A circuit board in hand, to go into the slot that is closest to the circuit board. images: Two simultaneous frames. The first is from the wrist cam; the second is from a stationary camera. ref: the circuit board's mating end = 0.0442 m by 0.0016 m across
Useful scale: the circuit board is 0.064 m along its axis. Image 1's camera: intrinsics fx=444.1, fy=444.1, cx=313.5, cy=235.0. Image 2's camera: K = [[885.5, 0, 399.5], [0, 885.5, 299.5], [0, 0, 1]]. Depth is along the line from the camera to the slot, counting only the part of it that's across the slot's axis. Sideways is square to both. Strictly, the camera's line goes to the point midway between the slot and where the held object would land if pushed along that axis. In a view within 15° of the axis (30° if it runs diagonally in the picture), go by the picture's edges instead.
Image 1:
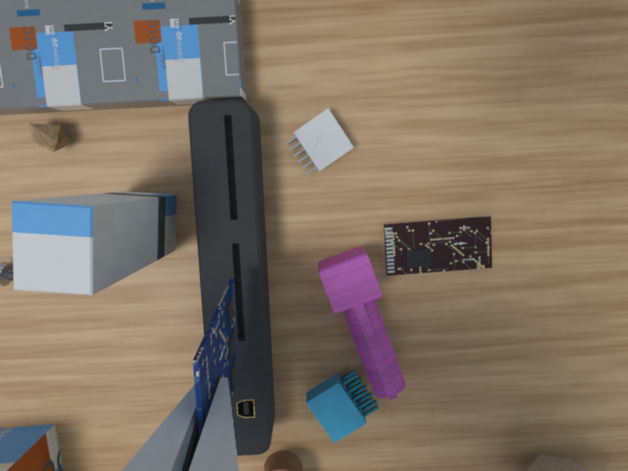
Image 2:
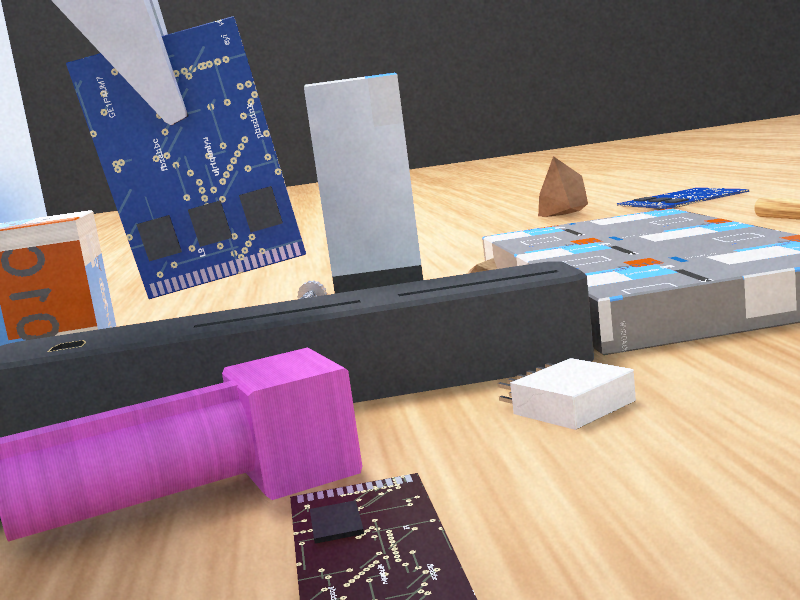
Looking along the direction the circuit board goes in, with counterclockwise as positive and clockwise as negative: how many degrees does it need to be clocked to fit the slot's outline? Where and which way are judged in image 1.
2°
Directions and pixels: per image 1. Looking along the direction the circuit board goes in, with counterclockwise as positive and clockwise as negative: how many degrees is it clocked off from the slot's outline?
-2°
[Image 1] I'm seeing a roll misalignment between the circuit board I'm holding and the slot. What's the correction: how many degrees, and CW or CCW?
2° CCW
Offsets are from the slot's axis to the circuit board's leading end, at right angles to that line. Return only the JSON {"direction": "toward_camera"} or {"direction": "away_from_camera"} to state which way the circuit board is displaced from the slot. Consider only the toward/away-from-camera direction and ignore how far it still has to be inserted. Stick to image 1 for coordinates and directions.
{"direction": "away_from_camera"}
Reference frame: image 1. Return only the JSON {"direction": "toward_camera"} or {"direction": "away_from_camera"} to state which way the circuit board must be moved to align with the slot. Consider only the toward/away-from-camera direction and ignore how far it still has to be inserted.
{"direction": "toward_camera"}
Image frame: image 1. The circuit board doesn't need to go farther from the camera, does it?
No, it doesn't.
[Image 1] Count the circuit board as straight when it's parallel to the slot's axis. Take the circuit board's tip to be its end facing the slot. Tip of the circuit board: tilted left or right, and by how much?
Left by 5°
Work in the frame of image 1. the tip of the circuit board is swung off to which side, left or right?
left
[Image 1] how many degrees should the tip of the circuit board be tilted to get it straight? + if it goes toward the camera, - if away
-6°
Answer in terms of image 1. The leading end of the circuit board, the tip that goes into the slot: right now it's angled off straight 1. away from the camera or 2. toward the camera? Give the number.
2
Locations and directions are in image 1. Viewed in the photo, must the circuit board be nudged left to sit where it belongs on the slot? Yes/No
Yes
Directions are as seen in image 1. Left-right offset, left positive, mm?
-5.9 mm
